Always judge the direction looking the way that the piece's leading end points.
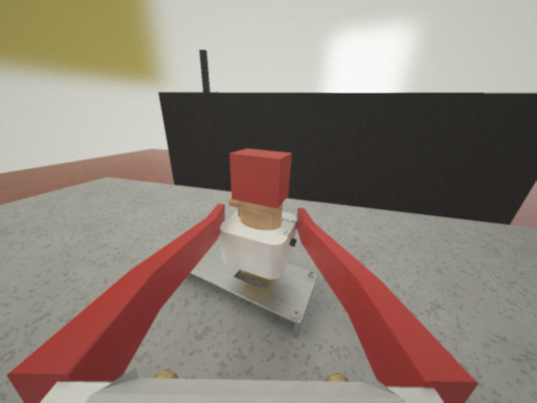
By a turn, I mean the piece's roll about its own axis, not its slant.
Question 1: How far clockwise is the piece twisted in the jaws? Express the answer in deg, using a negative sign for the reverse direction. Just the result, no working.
23

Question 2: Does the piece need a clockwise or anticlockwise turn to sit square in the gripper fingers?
Anticlockwise
